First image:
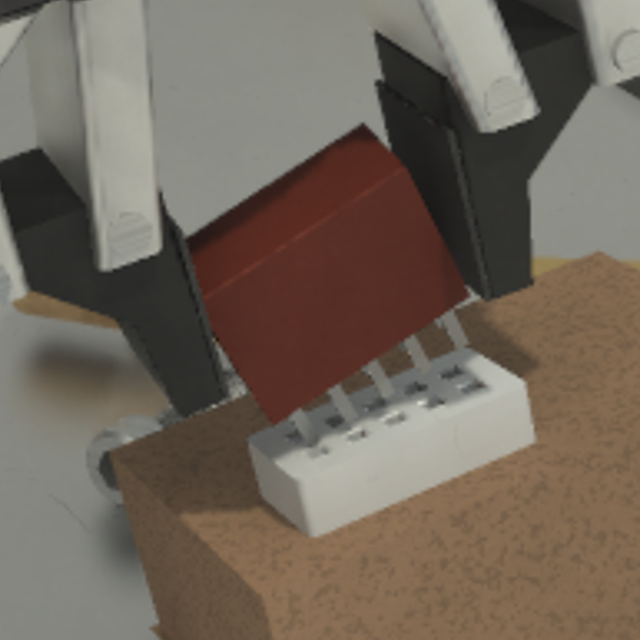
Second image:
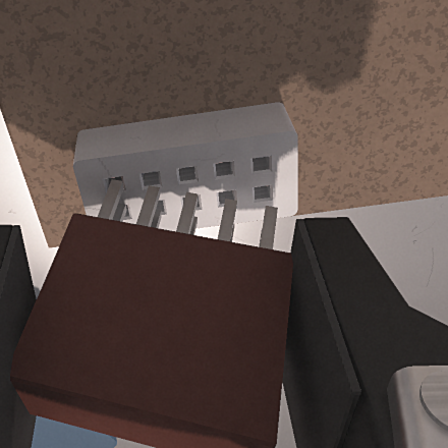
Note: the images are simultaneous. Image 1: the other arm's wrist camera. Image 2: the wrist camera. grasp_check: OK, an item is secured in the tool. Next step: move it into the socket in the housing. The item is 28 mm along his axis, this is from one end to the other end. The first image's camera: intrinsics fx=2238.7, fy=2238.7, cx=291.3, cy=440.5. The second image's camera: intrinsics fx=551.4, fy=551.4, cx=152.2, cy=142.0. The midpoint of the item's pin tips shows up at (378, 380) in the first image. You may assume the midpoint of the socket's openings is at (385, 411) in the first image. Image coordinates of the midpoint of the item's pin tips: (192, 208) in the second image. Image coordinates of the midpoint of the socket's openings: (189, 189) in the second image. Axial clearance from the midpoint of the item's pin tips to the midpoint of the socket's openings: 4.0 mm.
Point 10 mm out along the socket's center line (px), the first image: (367, 334)
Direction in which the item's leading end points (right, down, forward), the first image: [0.40, 0.64, 0.66]
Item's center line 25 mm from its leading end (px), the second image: (144, 399)
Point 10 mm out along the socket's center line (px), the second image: (196, 240)
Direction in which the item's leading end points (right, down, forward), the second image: [0.25, -0.72, 0.65]
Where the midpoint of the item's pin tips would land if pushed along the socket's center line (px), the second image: (189, 189)
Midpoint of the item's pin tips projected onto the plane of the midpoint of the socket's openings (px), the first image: (385, 411)
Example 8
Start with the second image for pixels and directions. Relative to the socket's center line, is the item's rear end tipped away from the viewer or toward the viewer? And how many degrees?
Away, 11°
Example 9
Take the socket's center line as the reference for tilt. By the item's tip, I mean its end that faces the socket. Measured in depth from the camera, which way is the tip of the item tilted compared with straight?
Toward the camera
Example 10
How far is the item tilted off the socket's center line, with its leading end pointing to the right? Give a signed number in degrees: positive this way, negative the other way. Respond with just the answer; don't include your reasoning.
18
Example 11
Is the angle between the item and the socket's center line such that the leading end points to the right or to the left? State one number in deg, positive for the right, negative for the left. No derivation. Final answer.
18
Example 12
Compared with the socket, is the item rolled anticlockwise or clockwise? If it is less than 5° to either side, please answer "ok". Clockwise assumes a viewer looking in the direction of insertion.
Clockwise
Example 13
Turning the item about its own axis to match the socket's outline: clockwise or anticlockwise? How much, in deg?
Anticlockwise, 7°
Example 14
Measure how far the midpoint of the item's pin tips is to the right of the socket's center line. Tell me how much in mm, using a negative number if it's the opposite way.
0
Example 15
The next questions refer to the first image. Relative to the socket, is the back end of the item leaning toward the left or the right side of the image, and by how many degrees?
Toward the left side, 13 degrees
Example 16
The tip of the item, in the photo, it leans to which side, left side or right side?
right
